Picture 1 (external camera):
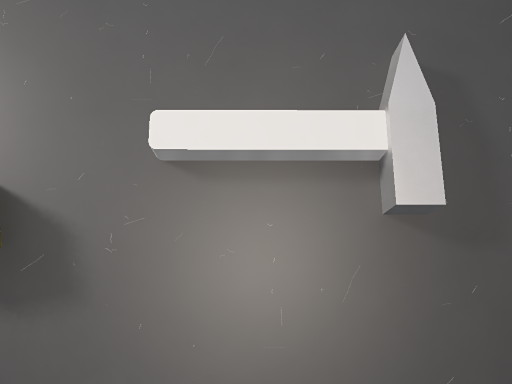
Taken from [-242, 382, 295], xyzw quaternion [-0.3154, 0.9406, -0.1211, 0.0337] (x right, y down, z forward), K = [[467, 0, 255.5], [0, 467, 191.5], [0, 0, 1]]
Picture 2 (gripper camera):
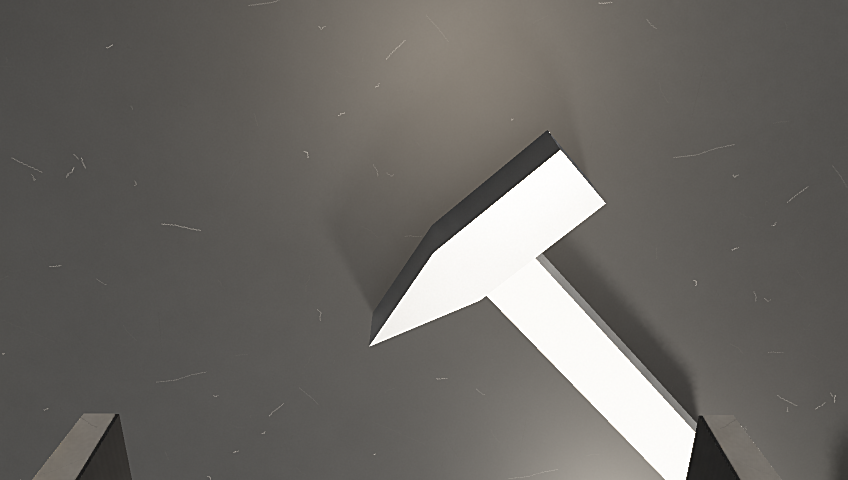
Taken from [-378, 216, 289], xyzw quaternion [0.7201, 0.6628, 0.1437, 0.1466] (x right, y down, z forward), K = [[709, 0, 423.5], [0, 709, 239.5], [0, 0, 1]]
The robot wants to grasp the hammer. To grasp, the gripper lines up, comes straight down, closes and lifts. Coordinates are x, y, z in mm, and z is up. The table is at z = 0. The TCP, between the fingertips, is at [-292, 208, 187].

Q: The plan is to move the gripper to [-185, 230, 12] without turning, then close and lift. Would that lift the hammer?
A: No.

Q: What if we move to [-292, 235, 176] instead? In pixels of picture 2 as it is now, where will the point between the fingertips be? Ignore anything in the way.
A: [553, 402]
